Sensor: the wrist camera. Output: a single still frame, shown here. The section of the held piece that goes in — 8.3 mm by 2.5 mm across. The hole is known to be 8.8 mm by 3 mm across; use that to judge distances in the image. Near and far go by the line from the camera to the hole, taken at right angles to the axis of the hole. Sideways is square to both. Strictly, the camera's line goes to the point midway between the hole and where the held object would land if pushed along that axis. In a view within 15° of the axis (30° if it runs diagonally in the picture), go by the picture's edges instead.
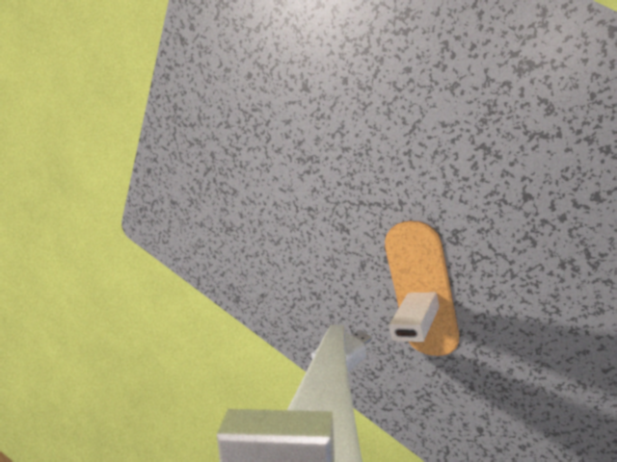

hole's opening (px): (406, 333)
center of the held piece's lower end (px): (365, 334)
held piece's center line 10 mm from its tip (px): (348, 347)
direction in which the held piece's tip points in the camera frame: [0.74, -0.39, 0.54]
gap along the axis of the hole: 2.5 mm
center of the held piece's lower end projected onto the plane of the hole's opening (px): (367, 331)
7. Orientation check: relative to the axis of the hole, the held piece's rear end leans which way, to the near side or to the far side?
far side
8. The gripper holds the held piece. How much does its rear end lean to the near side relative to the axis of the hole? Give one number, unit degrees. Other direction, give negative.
-17
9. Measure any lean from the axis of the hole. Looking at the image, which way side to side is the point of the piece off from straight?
Right
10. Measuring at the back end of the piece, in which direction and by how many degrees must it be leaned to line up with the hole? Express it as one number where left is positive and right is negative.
-17°
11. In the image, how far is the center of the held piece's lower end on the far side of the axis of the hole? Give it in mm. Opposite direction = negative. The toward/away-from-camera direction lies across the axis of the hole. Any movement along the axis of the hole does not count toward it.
+10.3
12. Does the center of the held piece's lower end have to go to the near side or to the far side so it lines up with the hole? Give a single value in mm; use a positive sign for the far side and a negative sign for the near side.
-10.3
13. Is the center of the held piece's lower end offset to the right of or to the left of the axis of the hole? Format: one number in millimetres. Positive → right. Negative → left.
-14.0
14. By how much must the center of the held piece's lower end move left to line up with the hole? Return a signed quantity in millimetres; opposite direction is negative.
-14.0
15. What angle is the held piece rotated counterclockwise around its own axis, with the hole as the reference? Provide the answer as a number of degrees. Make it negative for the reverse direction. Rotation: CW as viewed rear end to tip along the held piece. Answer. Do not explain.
-11
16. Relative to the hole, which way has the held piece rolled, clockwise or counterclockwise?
clockwise
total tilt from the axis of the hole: 24 deg
